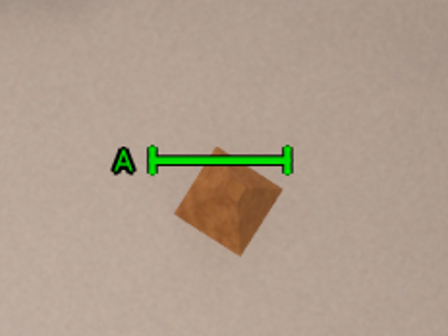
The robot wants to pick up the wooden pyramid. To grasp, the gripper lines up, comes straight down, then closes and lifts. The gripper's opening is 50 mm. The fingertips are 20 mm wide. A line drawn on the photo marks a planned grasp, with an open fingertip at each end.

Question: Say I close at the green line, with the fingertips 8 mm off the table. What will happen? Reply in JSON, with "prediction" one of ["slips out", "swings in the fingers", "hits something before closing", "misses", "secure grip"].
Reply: {"prediction": "slips out"}
